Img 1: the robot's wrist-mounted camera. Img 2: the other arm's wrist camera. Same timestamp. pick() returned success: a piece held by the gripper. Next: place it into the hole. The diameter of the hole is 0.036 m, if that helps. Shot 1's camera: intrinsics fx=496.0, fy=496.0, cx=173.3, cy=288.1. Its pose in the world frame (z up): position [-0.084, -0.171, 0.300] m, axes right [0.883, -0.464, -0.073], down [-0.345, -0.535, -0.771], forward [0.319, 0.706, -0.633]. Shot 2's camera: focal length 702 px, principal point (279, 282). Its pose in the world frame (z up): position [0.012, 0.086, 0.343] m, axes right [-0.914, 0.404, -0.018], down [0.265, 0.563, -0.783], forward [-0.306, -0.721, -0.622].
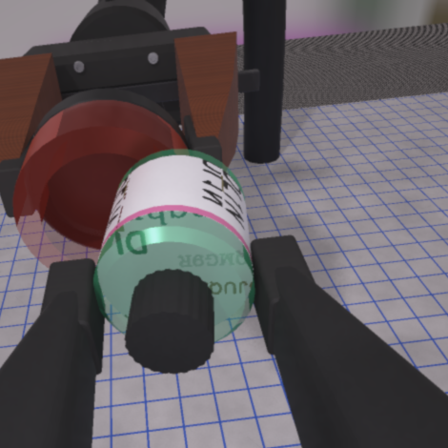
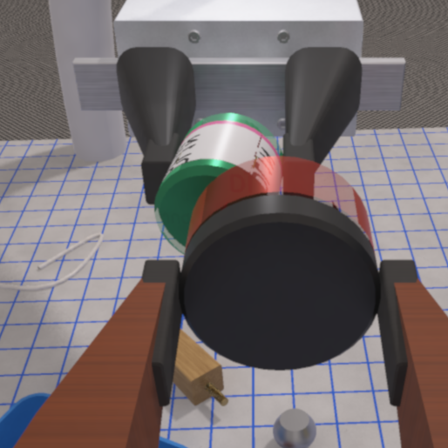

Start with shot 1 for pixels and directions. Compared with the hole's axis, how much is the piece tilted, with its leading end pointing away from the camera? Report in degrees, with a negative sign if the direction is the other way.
-0.5
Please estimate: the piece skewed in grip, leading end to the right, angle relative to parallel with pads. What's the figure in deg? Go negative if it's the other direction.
6.9
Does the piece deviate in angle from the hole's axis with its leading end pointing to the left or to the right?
Right
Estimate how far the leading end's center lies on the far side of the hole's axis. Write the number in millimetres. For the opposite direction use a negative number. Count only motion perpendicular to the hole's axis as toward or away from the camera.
-5
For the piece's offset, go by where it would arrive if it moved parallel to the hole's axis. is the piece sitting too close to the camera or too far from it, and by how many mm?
too close to the camera, 5 mm
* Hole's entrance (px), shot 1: (109, 216)
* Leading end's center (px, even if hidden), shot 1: (180, 205)
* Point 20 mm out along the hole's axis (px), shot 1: (106, 262)
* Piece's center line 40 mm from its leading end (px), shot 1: (172, 312)
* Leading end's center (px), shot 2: (210, 221)
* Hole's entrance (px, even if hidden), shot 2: (279, 236)
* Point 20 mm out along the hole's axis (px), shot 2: (279, 199)
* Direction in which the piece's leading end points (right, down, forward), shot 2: [-0.12, 0.61, -0.78]
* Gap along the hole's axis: 3 mm
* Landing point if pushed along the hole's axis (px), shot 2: (209, 228)
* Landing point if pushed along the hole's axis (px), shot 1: (179, 199)
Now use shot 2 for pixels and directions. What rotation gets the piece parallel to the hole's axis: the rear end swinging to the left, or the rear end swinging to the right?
Left
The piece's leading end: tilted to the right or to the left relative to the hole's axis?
Left
